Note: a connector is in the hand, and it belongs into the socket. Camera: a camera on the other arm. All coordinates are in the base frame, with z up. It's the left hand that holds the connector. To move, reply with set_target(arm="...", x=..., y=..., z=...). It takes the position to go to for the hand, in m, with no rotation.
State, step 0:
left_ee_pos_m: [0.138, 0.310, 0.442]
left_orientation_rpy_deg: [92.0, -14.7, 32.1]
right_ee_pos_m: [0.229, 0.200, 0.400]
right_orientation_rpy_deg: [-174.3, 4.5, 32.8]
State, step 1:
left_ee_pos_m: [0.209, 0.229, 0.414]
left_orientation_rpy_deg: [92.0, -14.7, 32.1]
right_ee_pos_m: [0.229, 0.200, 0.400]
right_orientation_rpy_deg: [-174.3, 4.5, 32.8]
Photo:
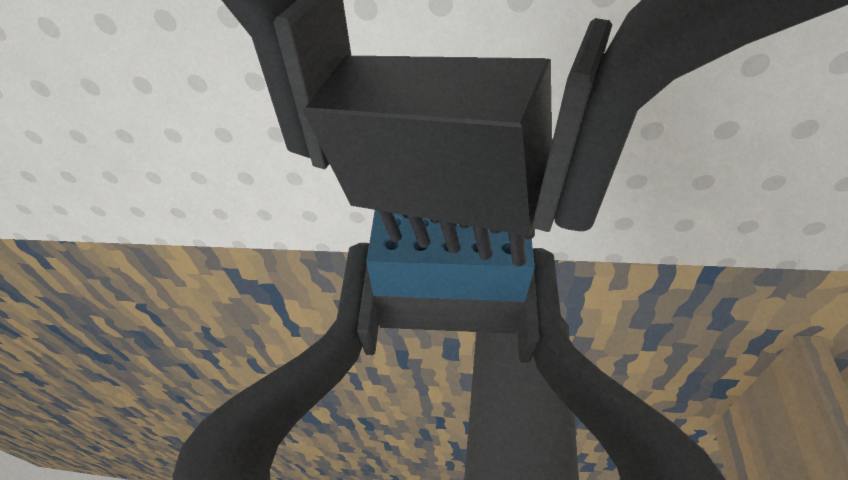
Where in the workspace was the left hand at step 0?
[0.138, 0.310, 0.442]
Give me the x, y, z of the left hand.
[0.209, 0.229, 0.414]
